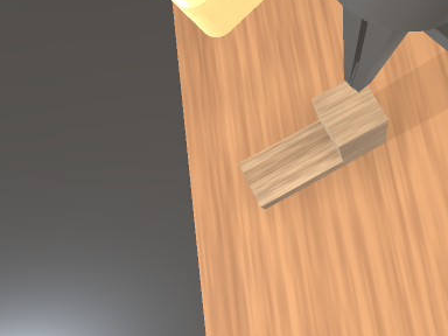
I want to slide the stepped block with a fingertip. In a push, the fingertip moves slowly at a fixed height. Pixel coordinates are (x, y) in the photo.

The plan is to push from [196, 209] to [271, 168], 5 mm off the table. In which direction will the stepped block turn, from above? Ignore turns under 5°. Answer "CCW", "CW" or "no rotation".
no rotation
